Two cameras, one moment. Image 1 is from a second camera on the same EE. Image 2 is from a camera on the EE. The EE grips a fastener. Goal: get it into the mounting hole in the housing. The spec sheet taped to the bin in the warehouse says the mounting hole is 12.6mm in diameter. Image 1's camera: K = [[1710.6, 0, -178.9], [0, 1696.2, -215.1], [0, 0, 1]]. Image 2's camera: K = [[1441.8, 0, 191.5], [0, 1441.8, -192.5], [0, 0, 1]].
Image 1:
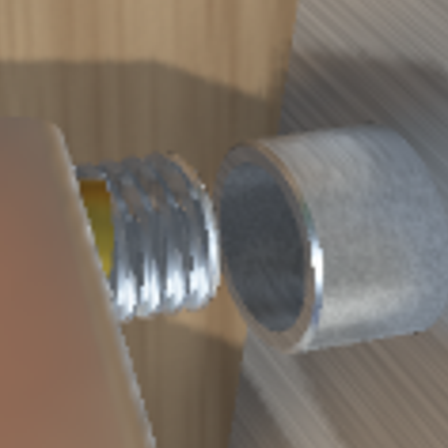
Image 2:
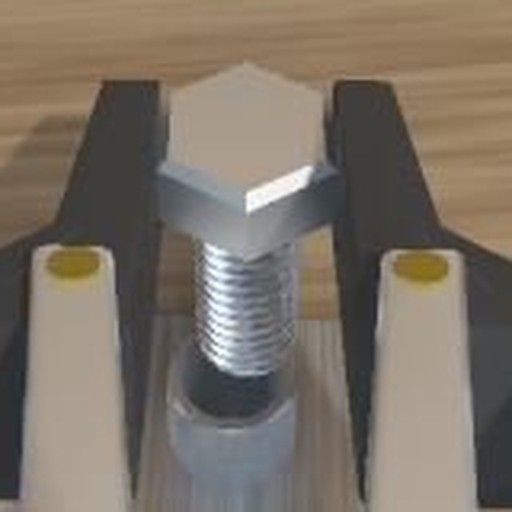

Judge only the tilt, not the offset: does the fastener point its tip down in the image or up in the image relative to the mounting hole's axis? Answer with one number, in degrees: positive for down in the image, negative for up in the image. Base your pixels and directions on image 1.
0.0

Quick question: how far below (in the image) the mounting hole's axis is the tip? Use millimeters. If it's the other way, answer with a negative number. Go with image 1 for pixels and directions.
-2

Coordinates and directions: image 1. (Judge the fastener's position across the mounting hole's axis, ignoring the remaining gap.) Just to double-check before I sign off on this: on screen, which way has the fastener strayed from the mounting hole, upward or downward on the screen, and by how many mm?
Upward, 2 mm
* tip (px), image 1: (186, 229)
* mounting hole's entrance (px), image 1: (260, 246)
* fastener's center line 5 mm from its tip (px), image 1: (125, 239)
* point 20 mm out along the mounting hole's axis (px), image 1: (14, 284)
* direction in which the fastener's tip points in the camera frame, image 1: [0.96, -0.07, 0.26]
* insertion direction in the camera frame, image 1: [0.96, -0.07, 0.26]
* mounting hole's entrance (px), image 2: (231, 372)
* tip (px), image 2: (246, 335)
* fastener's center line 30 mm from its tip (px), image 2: (246, 160)
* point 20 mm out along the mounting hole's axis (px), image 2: (230, 264)
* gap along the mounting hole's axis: 6 mm
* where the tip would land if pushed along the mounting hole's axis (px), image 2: (247, 367)
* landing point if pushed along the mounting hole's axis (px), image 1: (258, 218)
